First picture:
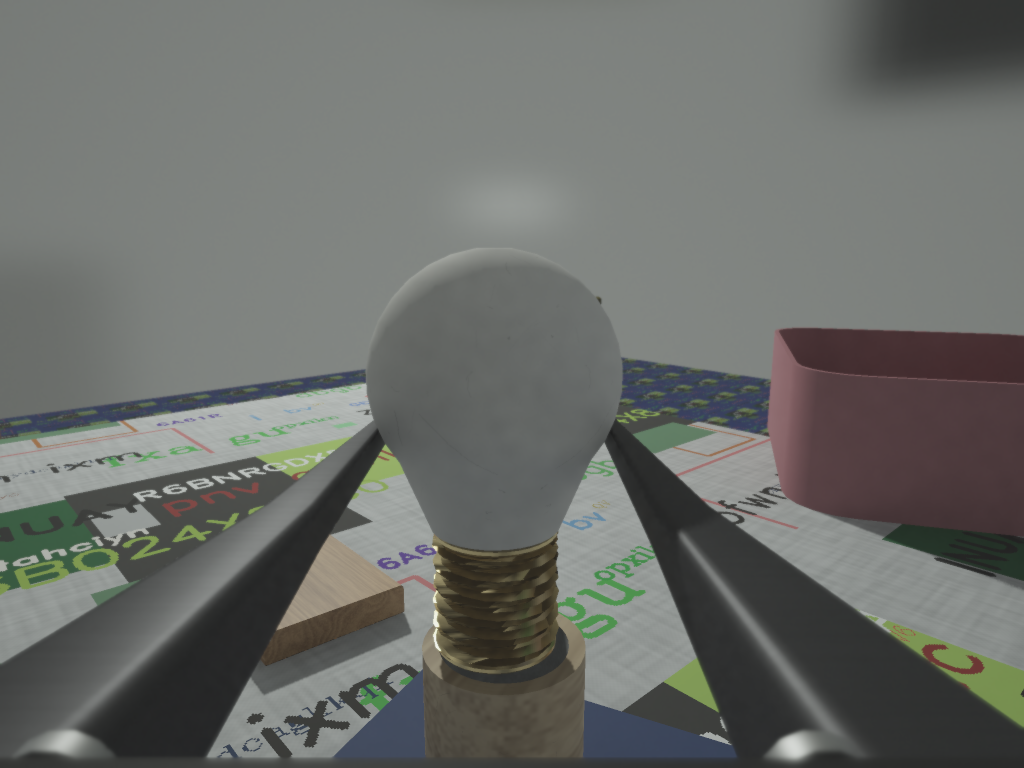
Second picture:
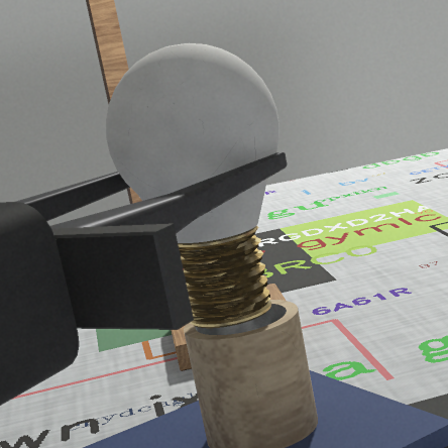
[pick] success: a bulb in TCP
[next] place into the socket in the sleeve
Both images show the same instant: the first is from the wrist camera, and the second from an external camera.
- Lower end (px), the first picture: [496, 639]
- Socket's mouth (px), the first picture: [503, 642]
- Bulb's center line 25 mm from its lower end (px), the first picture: [495, 526]
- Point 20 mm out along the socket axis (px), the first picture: [503, 555]
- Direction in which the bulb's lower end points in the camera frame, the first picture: [0.00, 0.98, 0.20]
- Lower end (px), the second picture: [230, 314]
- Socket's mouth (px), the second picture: [241, 318]
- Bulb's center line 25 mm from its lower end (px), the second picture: [214, 233]
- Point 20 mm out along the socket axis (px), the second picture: [228, 254]
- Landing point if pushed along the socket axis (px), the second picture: [232, 321]
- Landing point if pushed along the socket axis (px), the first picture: [496, 649]
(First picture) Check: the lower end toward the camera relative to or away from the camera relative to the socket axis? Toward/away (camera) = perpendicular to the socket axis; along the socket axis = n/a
Toward
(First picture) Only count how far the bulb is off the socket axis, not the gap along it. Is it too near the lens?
Yes
